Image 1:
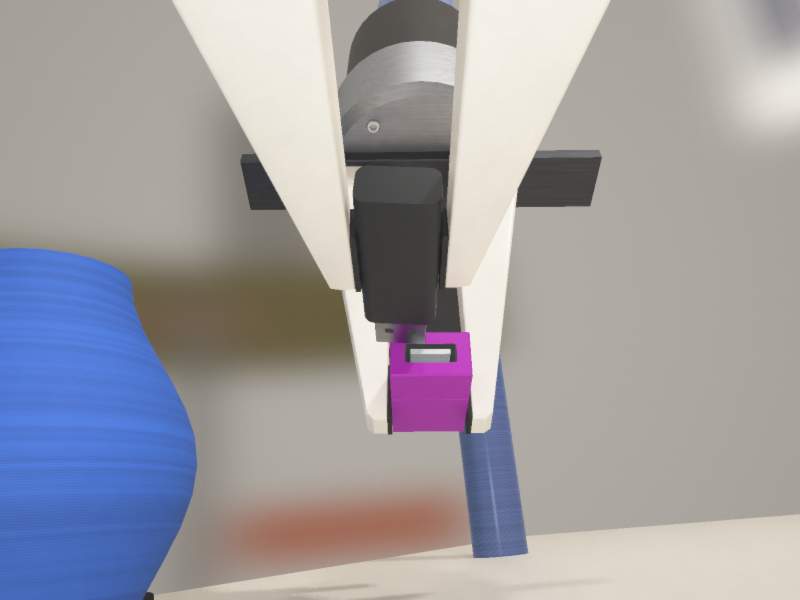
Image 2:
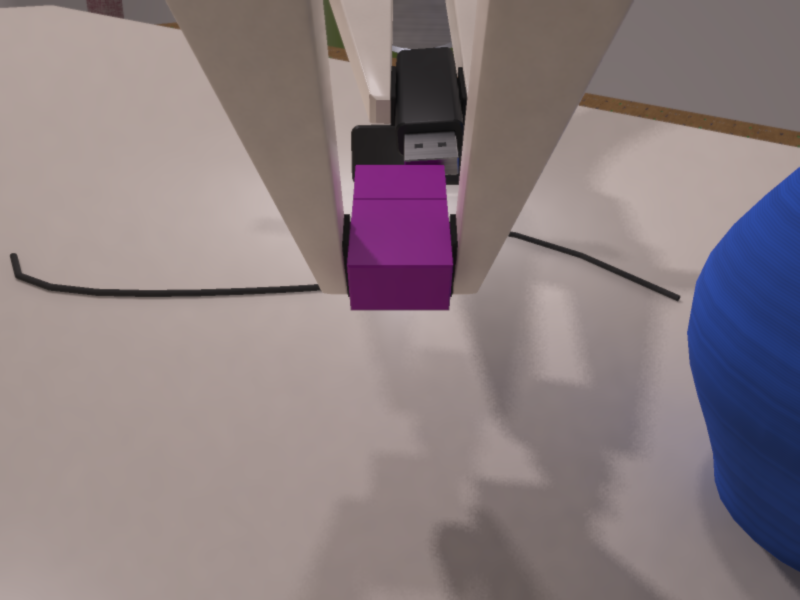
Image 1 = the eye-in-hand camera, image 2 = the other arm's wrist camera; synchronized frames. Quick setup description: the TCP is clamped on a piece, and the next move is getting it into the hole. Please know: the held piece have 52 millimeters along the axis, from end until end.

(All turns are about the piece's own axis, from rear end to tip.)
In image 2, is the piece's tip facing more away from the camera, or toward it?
Toward
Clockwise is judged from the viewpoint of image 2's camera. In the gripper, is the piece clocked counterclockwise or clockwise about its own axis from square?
Counterclockwise
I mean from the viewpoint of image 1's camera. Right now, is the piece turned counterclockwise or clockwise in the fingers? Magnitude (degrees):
5 degrees clockwise
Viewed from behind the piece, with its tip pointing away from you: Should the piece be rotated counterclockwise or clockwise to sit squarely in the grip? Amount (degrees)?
5 degrees counterclockwise
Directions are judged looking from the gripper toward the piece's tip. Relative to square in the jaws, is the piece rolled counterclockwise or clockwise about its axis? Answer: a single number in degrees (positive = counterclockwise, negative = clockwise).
-5
